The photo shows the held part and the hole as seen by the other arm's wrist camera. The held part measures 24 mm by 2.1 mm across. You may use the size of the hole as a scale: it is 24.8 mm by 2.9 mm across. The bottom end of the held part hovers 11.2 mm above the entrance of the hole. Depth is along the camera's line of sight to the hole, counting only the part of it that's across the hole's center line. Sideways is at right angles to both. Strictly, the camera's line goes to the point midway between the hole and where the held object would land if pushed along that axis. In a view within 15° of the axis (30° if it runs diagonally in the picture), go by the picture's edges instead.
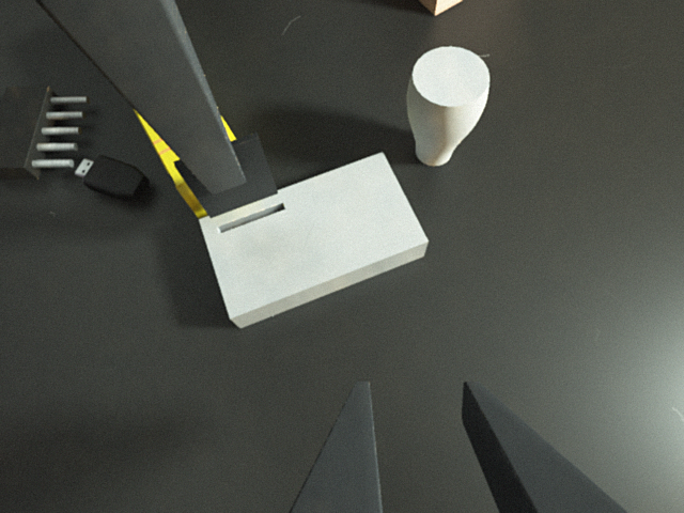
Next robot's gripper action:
It's lined up and straight, so slide it straight in.
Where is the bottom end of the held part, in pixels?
[243, 203]
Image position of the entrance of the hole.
[251, 217]
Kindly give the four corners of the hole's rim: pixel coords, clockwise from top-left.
[217, 226], [282, 202], [285, 209], [219, 233]
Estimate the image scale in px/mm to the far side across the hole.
2.5
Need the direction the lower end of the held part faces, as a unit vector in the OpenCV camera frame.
[0.05, 0.36, 0.93]
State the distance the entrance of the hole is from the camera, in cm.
17.3 cm
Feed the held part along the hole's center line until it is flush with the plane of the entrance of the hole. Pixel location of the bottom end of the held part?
[251, 218]
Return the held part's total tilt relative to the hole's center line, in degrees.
0.4°
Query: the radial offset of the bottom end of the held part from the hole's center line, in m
0.0003 m
